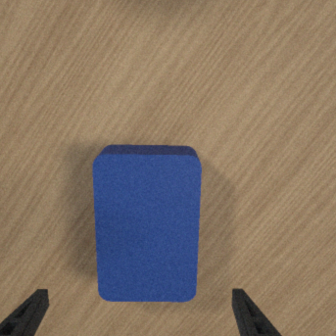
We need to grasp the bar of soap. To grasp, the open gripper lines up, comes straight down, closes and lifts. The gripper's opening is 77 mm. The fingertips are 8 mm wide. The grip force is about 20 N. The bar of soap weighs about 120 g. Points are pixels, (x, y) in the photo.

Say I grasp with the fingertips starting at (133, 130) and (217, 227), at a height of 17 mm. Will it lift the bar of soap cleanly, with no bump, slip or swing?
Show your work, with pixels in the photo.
Way in: clear.
The fingers overlap it by 10 mm from their tips.
They meet a corner or a slope.
That's too steep for friction to hold.
Answer: No
